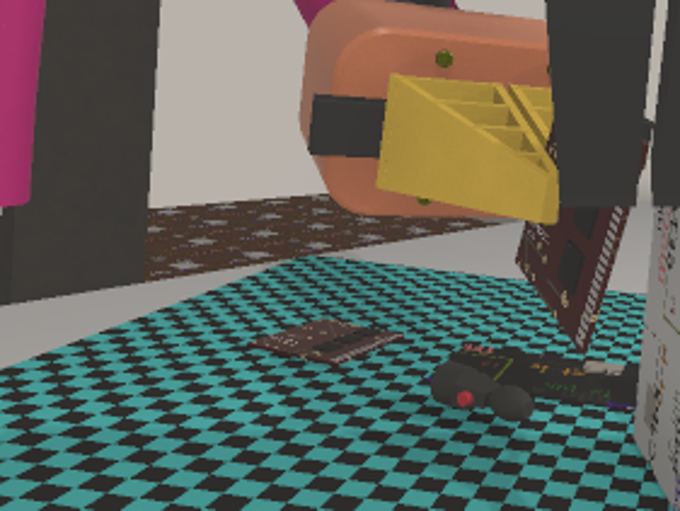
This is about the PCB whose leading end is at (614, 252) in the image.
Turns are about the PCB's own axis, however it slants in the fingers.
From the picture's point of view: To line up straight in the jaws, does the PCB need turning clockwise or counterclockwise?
counterclockwise
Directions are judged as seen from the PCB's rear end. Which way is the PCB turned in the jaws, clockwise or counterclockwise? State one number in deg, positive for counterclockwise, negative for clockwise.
4.5
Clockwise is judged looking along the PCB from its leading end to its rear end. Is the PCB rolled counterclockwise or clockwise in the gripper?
clockwise
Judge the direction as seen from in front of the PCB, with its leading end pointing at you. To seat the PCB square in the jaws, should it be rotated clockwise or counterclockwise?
counterclockwise
